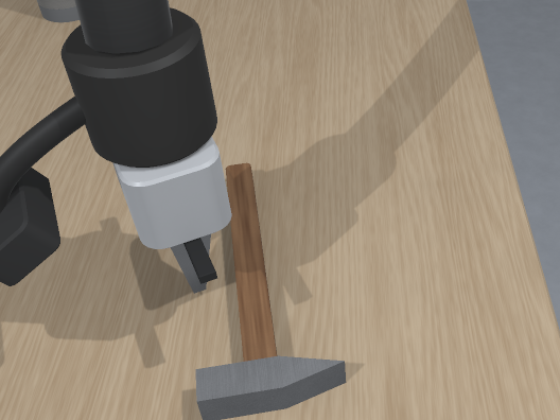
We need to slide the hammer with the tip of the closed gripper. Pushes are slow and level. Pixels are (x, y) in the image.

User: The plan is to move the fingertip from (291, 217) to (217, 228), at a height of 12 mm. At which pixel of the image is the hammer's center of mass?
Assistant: (257, 367)

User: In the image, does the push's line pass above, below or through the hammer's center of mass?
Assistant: Above it

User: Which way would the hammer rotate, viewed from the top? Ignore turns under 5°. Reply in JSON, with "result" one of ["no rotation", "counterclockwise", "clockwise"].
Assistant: {"result": "counterclockwise"}
